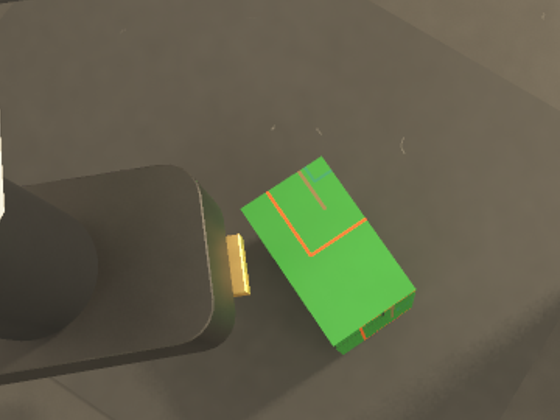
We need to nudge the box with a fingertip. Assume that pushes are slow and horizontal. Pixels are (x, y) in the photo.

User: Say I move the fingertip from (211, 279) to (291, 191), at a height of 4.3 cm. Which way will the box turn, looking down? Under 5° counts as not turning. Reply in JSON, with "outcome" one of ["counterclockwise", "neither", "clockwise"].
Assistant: {"outcome": "clockwise"}
